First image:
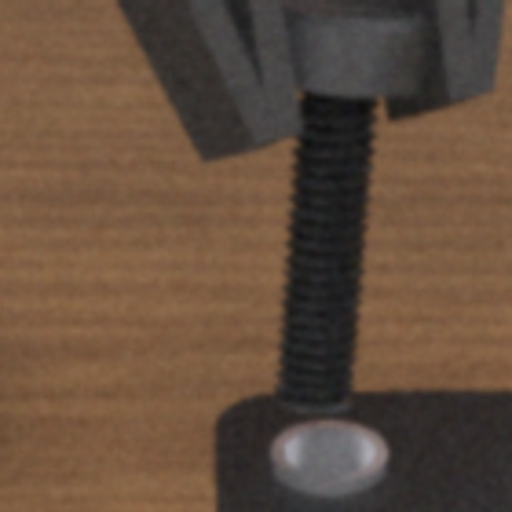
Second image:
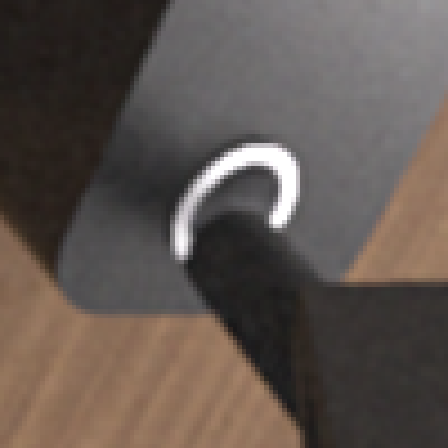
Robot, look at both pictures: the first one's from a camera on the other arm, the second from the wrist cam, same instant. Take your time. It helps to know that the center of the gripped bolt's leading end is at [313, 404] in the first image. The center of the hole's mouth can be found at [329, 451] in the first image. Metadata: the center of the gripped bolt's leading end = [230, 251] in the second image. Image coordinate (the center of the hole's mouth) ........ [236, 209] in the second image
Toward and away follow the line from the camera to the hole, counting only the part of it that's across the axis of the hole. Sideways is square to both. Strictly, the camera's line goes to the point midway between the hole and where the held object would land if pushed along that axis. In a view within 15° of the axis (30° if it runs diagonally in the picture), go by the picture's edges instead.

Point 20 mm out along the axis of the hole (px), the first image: [334, 245]
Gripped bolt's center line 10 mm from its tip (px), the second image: [284, 320]
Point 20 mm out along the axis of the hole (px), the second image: [392, 369]
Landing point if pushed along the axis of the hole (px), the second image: [205, 224]
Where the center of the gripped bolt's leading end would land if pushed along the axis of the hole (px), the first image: [312, 438]
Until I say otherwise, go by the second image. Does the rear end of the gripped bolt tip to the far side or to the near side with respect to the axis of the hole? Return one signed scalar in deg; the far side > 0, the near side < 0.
-14
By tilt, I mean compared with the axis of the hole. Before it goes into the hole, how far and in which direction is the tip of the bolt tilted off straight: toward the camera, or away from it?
14° away from the camera
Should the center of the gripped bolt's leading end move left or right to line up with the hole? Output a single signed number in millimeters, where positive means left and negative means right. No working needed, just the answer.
-2.6
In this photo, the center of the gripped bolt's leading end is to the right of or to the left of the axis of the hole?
Left
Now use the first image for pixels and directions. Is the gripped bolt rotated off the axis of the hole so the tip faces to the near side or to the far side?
Near side
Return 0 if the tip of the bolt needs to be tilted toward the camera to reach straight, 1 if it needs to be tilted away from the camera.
1
